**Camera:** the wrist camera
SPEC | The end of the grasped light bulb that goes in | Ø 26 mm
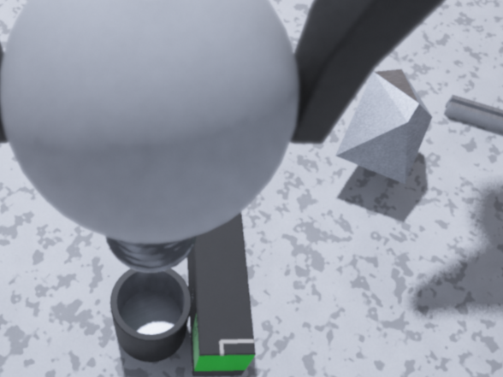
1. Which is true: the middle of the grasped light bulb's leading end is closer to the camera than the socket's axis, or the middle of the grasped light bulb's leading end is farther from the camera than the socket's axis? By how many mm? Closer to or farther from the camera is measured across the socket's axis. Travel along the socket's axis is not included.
closer, 4.9 mm

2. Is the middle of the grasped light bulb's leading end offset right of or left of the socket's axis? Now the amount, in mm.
0.0 mm

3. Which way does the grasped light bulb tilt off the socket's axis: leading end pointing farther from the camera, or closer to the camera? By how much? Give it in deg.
farther, 1 degree
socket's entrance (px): [150, 300]
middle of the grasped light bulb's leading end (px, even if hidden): [150, 231]
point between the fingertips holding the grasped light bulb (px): [150, 112]
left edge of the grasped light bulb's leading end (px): [108, 231]
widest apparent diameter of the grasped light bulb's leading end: 84 px
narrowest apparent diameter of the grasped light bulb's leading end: 76 px
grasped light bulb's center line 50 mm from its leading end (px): [150, 124]
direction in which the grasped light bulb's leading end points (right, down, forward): [-0.02, 0.46, 0.89]
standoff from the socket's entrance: 73.5 mm
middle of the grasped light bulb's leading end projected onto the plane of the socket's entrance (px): [150, 312]
